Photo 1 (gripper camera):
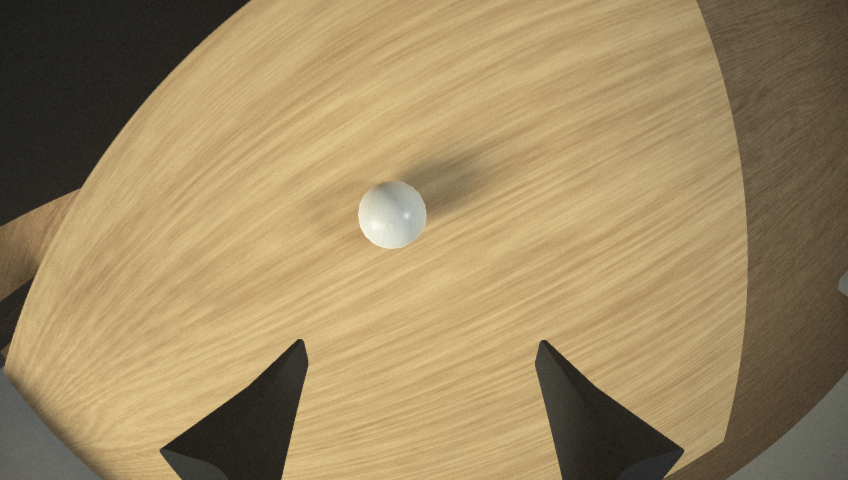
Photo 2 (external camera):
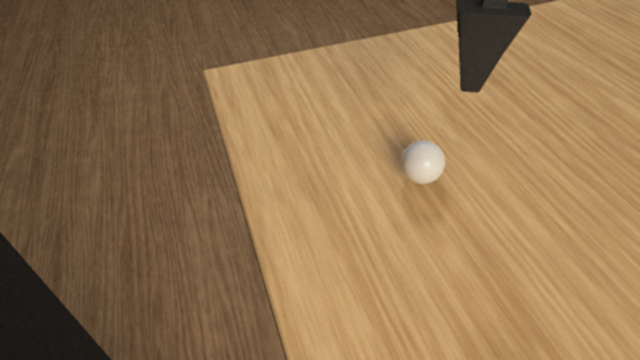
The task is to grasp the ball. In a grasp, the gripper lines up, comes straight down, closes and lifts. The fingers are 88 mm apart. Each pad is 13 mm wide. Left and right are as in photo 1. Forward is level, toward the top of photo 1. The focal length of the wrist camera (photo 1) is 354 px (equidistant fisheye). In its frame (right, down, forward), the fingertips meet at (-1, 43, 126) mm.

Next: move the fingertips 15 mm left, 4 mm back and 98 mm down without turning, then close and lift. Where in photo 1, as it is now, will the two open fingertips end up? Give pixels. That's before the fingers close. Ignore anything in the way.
(327, 253) and (468, 254)

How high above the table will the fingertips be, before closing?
20 mm

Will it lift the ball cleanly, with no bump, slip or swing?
No.

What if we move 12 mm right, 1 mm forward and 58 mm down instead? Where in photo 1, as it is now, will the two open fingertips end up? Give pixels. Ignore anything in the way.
(358, 277) and (527, 277)

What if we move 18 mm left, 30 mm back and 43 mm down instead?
(306, 340) and (472, 344)

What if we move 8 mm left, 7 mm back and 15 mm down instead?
(300, 339) and (506, 342)

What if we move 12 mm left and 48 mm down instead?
(308, 287) and (486, 289)
